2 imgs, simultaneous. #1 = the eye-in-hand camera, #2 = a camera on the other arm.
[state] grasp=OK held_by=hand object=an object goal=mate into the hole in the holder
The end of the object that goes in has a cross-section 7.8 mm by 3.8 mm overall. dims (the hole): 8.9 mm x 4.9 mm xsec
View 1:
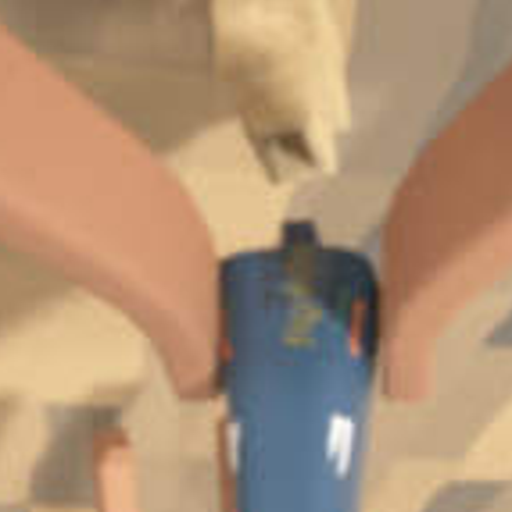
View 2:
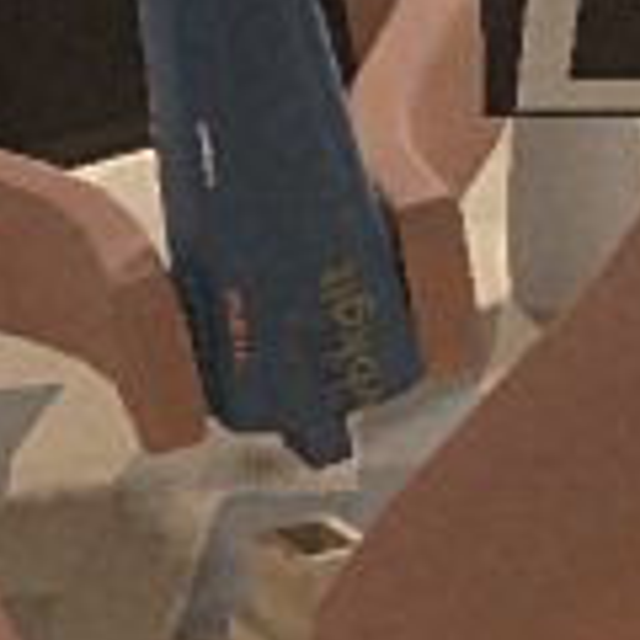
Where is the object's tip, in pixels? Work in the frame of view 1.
[303, 233]

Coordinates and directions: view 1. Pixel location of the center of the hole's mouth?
[291, 154]

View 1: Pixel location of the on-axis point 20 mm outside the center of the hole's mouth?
[305, 299]

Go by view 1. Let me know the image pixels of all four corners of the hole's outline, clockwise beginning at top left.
[261, 138], [301, 129], [320, 169], [281, 177]

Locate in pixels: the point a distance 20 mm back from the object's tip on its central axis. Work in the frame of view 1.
[299, 392]

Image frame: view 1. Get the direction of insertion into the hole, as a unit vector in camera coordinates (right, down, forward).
[-0.11, -0.93, 0.36]

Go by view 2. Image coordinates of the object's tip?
[318, 451]

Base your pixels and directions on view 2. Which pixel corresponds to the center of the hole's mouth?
[314, 537]

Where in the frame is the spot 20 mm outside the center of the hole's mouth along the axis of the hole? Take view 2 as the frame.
[289, 308]

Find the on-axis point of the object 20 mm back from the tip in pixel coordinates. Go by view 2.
[270, 221]

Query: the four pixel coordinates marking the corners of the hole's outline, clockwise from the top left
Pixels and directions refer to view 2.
[270, 531], [319, 519], [359, 544], [308, 556]

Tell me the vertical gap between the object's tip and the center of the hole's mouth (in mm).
8.8

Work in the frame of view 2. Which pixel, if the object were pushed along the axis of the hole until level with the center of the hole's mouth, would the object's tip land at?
[328, 550]

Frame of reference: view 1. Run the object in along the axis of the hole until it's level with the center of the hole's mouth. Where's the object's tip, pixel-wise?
[297, 173]

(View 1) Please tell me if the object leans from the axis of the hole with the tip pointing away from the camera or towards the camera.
towards

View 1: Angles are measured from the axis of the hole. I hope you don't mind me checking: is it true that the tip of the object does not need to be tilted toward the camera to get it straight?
Yes

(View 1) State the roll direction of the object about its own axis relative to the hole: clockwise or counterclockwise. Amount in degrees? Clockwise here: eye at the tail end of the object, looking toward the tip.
4 deg clockwise

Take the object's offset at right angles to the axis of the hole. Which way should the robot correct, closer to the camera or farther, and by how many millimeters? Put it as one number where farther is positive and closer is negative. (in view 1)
-4.1 mm

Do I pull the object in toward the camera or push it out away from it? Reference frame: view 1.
Pull it in toward the camera, 4.1 mm.

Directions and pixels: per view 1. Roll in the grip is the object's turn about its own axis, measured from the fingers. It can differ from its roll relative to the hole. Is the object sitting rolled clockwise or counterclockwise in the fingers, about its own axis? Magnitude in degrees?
8 deg counterclockwise
